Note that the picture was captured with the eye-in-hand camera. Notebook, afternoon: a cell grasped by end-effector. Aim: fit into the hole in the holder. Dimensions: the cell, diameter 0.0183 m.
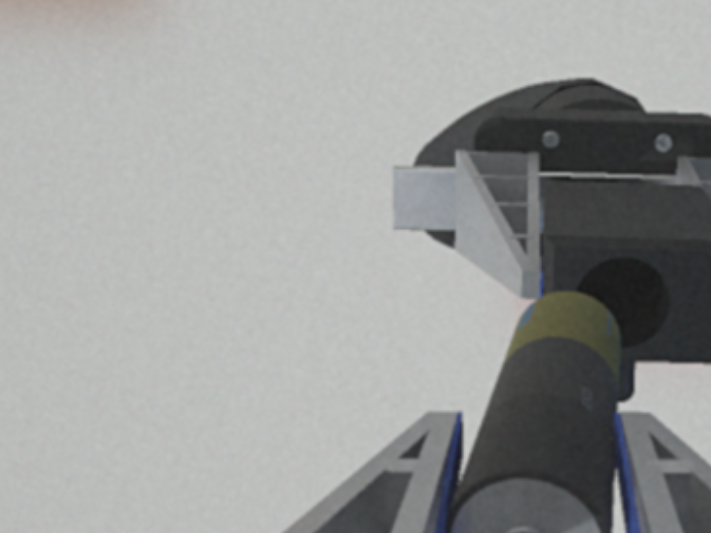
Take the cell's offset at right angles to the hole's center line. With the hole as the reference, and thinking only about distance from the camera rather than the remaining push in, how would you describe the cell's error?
Closer to the camera than the target
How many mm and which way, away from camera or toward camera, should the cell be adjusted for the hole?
4.2 mm away from the camera.
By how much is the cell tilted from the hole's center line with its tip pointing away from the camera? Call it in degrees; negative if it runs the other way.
1
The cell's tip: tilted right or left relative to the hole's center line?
right
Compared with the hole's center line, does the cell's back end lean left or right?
left
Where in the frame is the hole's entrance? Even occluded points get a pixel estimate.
(622, 303)
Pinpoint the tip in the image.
(567, 341)
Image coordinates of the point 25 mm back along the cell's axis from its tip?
(555, 399)
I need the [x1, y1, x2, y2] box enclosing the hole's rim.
[574, 257, 669, 347]
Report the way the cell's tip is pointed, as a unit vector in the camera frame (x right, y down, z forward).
[0.09, -0.26, 0.96]
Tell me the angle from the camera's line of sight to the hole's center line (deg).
18 degrees
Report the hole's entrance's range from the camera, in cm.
19.5 cm
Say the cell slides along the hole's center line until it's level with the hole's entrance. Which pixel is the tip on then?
(563, 292)
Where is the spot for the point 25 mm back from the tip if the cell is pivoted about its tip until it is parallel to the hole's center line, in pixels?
(571, 400)
